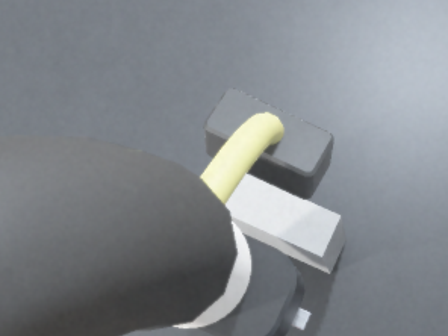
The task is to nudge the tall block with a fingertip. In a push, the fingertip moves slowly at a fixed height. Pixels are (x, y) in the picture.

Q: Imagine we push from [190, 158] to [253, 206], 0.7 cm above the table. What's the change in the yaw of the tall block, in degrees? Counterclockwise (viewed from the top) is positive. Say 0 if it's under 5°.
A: 0
